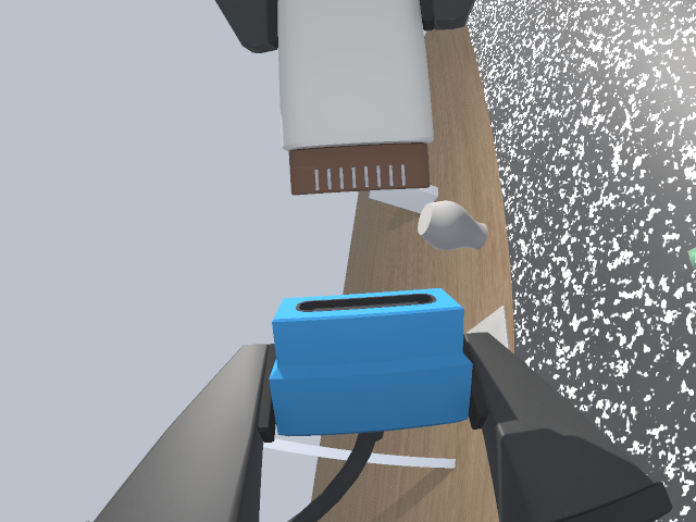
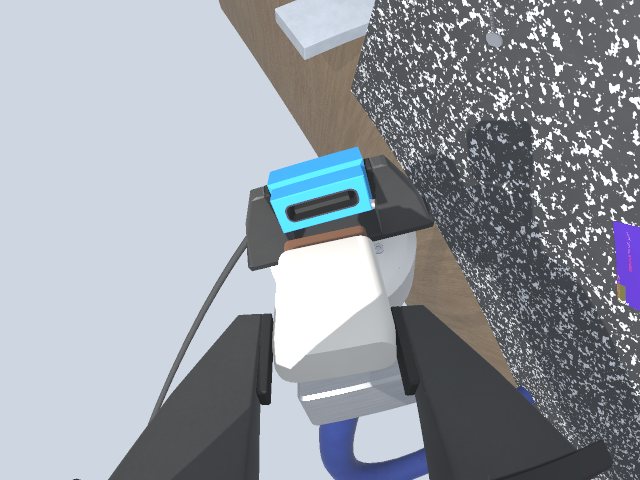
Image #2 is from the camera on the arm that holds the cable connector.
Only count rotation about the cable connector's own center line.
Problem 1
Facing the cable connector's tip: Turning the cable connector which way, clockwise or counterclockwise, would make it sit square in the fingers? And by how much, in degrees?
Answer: 12° counterclockwise

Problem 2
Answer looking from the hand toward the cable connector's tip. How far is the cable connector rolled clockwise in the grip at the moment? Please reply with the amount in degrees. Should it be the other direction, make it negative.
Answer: -12

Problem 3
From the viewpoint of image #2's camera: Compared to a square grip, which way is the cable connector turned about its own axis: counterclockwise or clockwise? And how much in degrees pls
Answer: 12° counterclockwise

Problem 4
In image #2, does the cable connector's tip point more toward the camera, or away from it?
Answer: away
